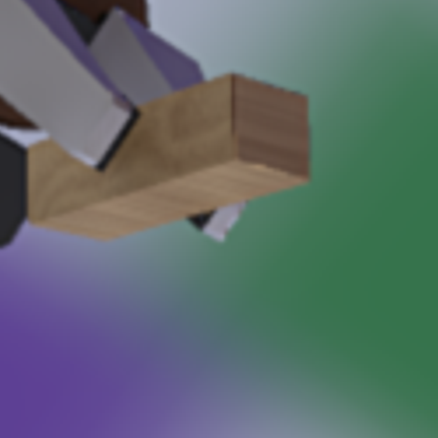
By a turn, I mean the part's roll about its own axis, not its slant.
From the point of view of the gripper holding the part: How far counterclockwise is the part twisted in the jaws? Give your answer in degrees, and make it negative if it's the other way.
-18
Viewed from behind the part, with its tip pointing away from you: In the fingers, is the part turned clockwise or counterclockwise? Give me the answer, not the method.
Clockwise
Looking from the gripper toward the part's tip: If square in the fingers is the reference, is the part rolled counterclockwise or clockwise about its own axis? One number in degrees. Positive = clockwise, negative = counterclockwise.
18
